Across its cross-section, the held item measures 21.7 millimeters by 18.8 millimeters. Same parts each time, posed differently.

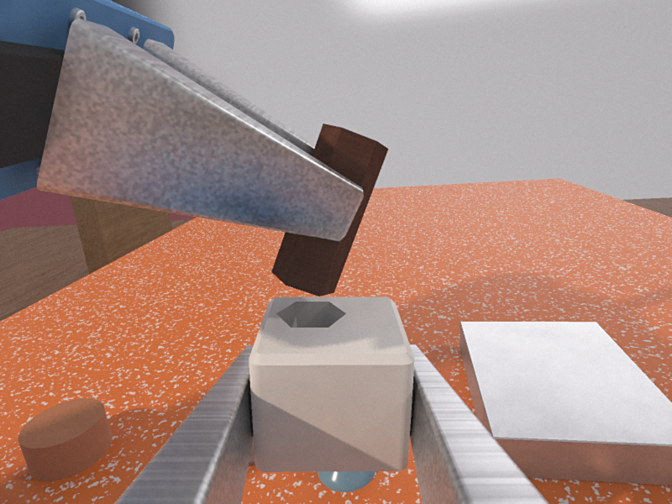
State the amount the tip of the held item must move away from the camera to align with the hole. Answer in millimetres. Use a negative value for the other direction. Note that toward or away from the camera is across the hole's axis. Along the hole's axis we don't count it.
-4.6
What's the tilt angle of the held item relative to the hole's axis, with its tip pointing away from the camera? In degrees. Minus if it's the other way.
-5
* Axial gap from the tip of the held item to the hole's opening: 9.0 mm

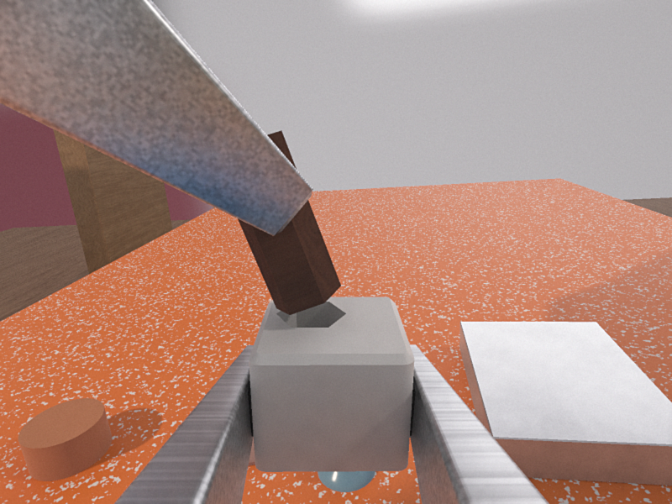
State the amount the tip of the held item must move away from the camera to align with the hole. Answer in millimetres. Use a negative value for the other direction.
2.9
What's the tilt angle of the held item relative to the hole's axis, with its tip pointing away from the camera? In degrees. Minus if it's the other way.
-2
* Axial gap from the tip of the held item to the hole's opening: 6.9 mm

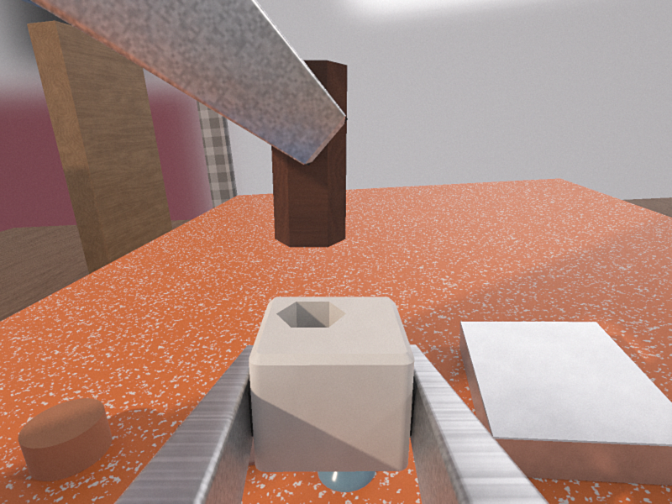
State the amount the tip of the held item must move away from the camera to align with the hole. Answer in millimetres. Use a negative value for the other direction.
0.0
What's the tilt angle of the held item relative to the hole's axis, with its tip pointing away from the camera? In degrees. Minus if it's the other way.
0
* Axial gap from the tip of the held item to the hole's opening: 25.0 mm

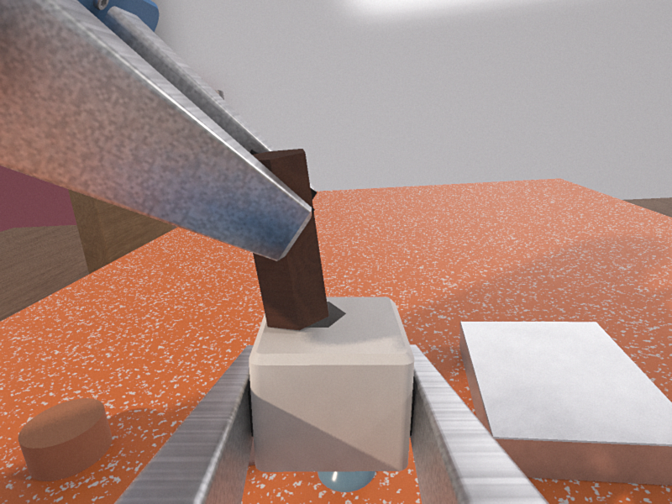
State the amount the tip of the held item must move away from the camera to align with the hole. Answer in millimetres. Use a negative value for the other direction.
3.0
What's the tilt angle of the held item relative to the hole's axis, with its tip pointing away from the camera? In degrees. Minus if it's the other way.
2
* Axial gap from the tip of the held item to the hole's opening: 1.6 mm

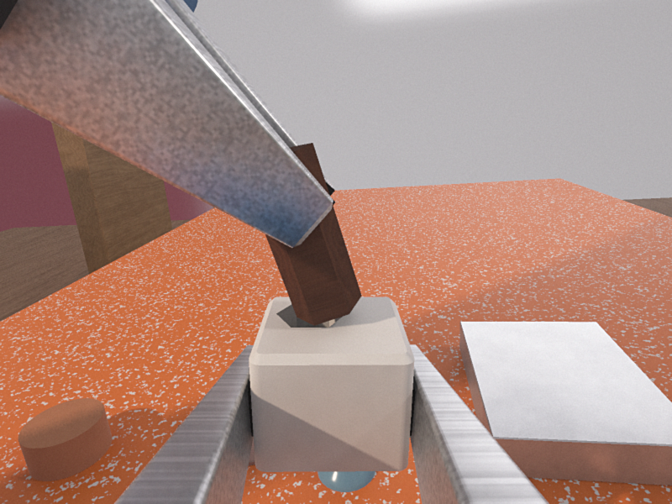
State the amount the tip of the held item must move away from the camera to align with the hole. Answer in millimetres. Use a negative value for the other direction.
2.2
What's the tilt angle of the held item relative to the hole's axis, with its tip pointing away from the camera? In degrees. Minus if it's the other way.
2
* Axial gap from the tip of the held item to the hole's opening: 3.4 mm

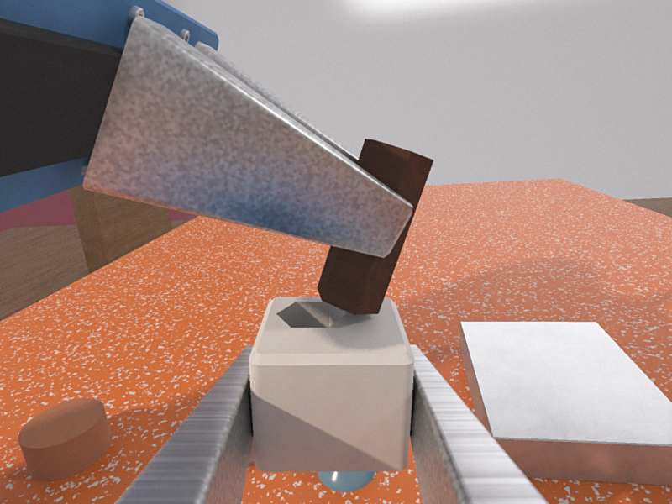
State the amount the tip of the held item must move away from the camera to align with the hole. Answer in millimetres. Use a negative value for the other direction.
0.5
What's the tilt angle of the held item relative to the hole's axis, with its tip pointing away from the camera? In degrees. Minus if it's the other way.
-3
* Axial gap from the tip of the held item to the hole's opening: 4.7 mm
